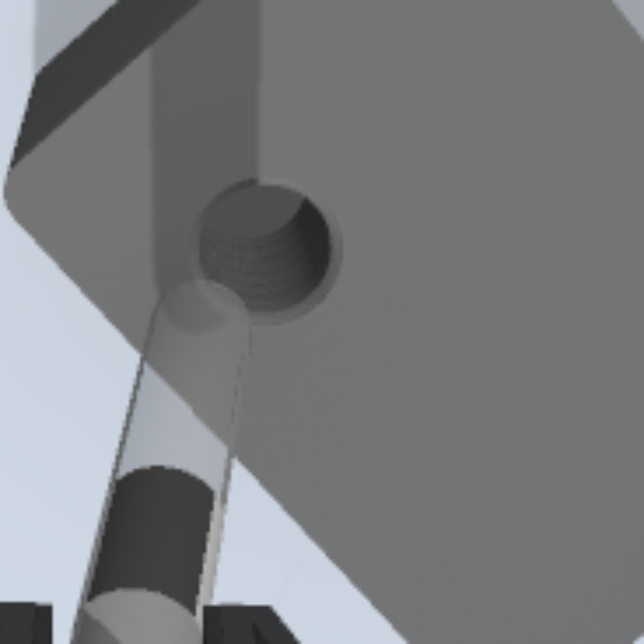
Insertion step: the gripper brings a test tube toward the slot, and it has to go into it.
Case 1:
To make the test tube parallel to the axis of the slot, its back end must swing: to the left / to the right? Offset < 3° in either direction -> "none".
right
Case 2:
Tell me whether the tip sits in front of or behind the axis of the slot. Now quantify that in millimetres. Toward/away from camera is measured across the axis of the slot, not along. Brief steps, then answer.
Tip at [202, 321], slot at [265, 252]
Gap along the axis ≈ 2.0 mm
Pushed straight in, it lands at [202, 313]
Its miss has a component of 49.9 px away from the viewer
Scale that way ≈ 11.52 px/mm
Offset = 49.9 / 11.52 = 4.3 mm
Answer: 4.3 mm behind
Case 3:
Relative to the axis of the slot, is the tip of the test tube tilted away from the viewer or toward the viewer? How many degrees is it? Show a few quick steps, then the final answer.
Tip at [202, 321]
30 mm back along its center line: [159, 537]
If it were straight, that would be at [216, 457]
The difference has a component of 75.0 px away from the viewer
At about 13.41 px/mm, that's 75.0 / 13.41 = 5.6 mm
Its back end leans asin(5.6 / 30) = 11° that way, so its tip points toward the viewer
Answer: 11° toward
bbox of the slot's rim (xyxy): [199, 187, 332, 316]
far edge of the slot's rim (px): [275, 315]
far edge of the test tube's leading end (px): [211, 360]
